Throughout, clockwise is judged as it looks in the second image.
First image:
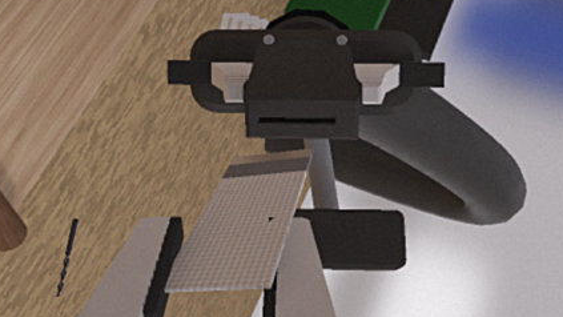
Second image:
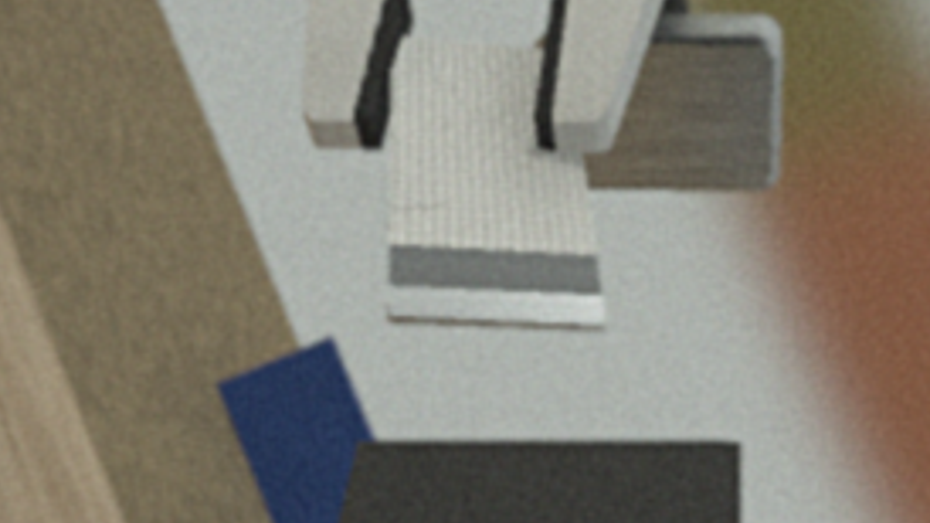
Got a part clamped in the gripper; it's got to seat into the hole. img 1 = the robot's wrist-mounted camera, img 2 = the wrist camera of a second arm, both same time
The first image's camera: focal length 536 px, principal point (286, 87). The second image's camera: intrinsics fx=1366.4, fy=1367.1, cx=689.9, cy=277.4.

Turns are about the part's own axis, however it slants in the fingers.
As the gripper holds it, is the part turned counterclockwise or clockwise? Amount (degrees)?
clockwise, 12.9 deg

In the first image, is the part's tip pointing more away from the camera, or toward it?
away
